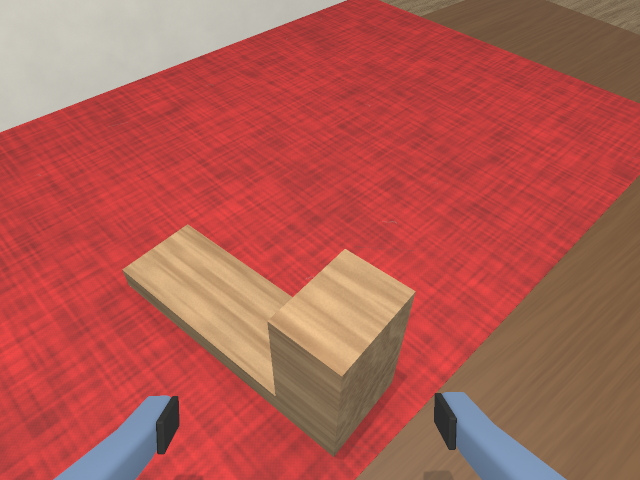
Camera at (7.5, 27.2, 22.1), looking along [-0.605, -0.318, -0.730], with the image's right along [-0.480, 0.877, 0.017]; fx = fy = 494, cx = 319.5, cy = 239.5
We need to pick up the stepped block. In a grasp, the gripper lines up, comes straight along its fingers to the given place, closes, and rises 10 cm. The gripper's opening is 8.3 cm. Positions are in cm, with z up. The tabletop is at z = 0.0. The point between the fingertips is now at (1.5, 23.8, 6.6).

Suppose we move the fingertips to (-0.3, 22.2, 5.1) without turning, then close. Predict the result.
It slips out as the fingers close.
